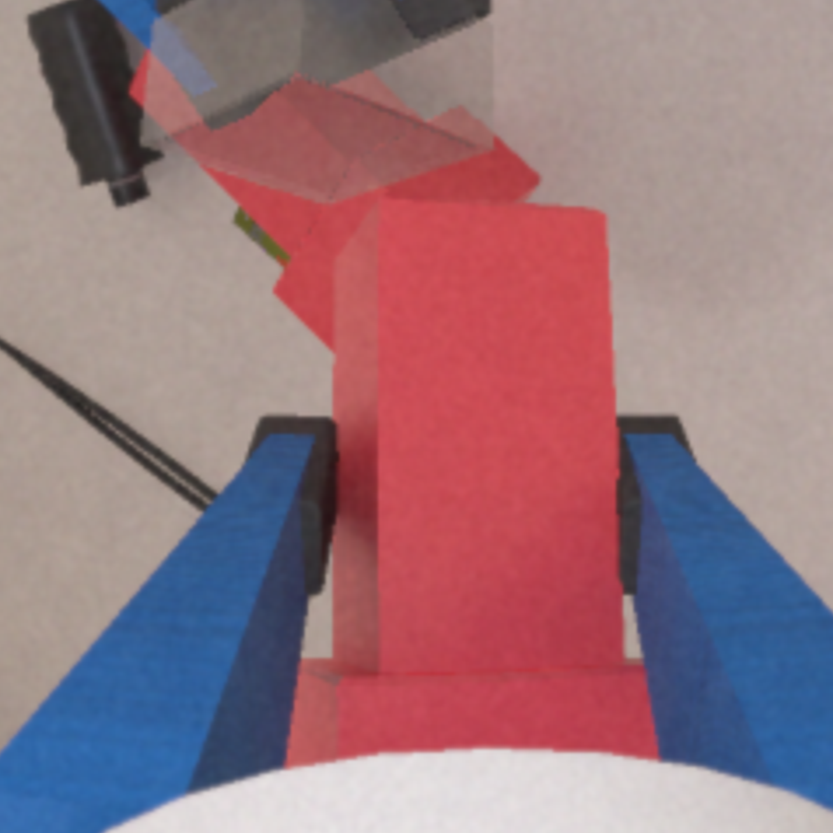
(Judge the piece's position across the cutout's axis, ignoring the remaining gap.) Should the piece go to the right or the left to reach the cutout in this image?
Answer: The left
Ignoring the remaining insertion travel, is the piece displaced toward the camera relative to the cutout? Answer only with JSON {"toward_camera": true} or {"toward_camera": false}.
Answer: {"toward_camera": false}
